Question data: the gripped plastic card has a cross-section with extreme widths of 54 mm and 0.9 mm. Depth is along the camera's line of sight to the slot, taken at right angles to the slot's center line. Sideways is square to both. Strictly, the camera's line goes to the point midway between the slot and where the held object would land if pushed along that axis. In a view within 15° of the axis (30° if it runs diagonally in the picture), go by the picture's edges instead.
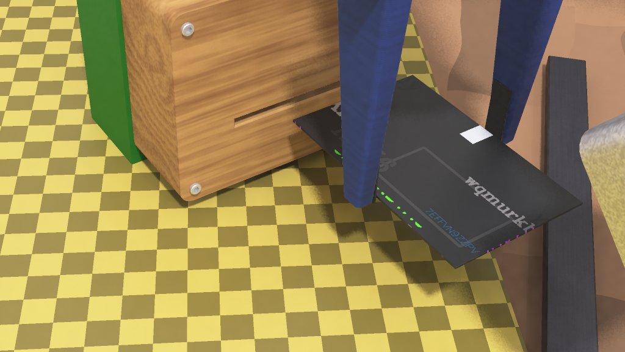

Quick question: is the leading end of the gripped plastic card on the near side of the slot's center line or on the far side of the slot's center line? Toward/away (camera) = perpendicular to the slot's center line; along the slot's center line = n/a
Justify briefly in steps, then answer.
Tip at (354, 97), slot at (302, 98)
Gap along the axis ≈ 7.9 mm
Pushed straight in, it lands at (341, 86)
Its miss has a component of 22.3 px to the far side
Scale that way ≈ 1.82 px/mm
Offset = 22.3 / 1.82 = 12.3 mm
So: far side
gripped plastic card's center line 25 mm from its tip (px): (397, 132)
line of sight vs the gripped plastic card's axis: 51°
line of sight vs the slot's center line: 48°
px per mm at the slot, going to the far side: 1.9
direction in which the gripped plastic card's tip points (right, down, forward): [-0.57, -0.54, 0.62]
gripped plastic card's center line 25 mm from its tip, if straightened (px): (397, 132)
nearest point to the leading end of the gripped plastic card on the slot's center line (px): (315, 109)
